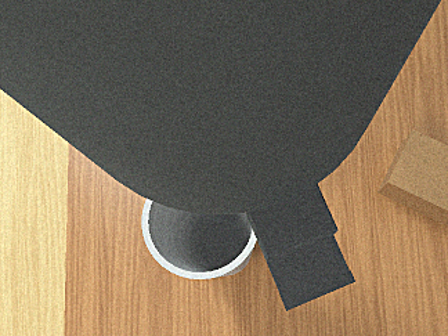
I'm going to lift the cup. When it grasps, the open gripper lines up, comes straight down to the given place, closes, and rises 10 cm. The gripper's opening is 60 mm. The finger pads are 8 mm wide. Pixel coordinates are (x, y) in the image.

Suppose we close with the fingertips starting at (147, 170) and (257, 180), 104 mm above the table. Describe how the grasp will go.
It slips out as the fingers close.
